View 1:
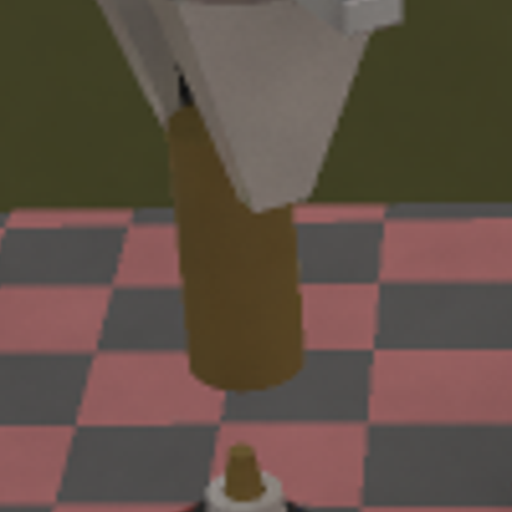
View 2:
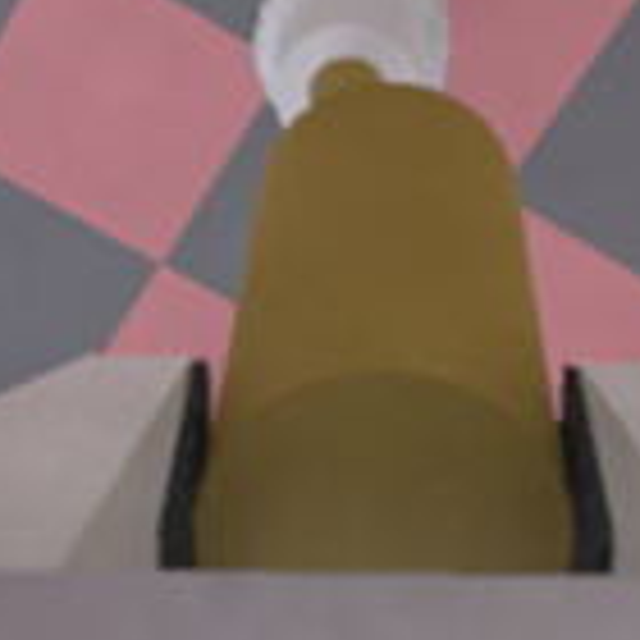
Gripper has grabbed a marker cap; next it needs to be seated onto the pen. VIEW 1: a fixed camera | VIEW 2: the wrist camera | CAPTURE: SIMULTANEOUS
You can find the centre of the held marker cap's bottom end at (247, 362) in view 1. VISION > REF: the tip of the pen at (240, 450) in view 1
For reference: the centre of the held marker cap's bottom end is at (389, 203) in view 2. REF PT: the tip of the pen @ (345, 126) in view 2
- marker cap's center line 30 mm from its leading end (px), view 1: (234, 211)
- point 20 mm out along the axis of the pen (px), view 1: (232, 354)
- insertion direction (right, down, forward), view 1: [0.12, 0.91, 0.39]
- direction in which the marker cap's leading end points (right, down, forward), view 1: [0.12, 0.91, 0.39]
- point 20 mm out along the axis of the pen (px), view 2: (338, 212)
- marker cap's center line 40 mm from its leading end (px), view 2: (384, 467)
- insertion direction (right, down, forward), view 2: [0.01, -0.41, 0.91]
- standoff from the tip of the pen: 20.1 mm
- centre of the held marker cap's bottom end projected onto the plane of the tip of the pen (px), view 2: (390, 117)
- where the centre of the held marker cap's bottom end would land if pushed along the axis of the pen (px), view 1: (255, 459)

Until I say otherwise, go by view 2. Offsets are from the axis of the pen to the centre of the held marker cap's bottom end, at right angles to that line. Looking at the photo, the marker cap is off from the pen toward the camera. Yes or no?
Yes

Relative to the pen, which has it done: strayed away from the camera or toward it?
toward

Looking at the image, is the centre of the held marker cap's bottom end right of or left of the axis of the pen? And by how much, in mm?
right, 4.0 mm

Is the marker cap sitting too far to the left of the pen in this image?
No

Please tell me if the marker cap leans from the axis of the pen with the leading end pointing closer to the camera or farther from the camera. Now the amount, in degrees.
0.0°
